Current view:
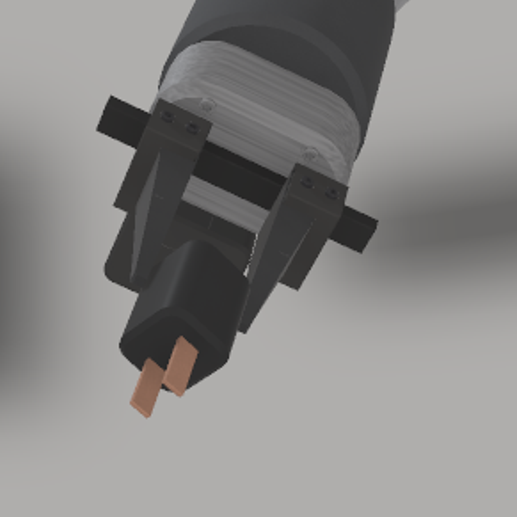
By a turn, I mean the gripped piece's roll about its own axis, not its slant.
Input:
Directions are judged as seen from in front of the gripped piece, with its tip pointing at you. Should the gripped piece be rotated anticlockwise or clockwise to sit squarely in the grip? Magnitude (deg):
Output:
23.0 degrees anticlockwise

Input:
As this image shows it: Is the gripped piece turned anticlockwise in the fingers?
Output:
No

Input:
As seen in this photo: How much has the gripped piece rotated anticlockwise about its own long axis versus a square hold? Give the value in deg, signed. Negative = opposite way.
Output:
-23.0

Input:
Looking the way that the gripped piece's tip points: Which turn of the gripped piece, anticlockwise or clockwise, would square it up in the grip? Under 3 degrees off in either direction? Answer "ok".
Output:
Clockwise
